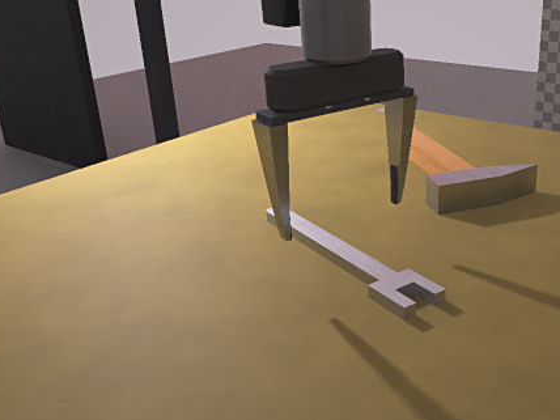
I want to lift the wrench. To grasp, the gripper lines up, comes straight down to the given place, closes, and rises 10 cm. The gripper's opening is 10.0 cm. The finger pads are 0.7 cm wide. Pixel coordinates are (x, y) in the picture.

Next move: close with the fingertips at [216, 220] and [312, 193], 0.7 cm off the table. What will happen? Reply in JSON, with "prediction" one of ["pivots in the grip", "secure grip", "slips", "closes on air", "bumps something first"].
{"prediction": "closes on air"}
